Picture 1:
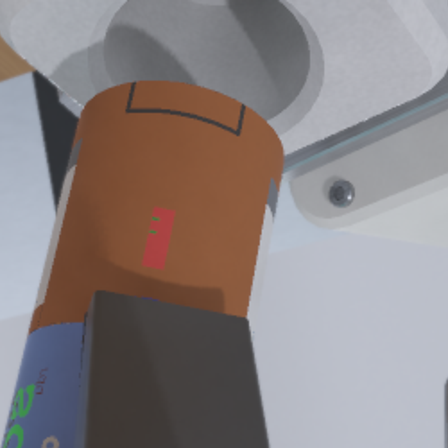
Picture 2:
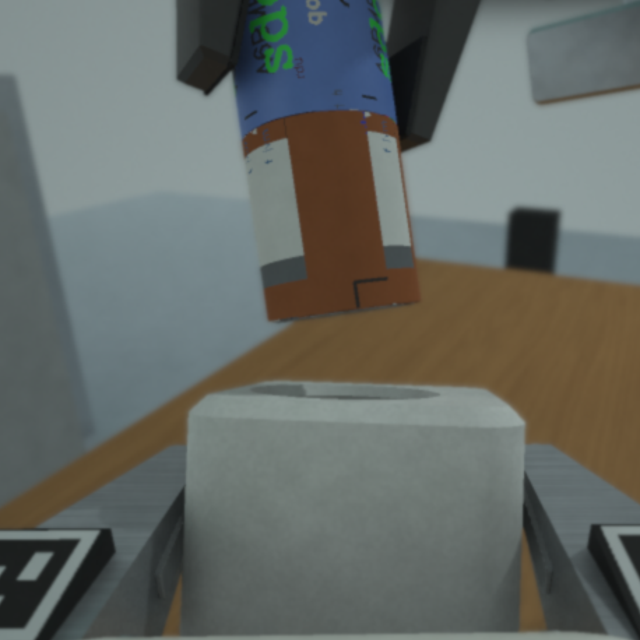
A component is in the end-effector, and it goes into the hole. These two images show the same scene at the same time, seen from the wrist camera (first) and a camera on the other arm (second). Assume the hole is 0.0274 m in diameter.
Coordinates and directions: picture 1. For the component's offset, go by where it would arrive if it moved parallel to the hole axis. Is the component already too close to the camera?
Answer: Yes
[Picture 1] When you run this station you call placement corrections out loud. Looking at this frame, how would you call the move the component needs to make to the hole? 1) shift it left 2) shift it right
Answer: 2
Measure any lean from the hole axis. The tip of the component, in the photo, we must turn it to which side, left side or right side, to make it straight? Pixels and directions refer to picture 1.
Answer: left
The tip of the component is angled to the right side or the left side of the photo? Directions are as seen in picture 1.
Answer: It is angled to the right side.
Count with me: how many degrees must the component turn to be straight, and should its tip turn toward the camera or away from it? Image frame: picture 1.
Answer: 9 degrees, away from the camera.
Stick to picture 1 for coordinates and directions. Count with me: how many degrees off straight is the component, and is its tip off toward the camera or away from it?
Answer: 9 degrees, toward the camera.
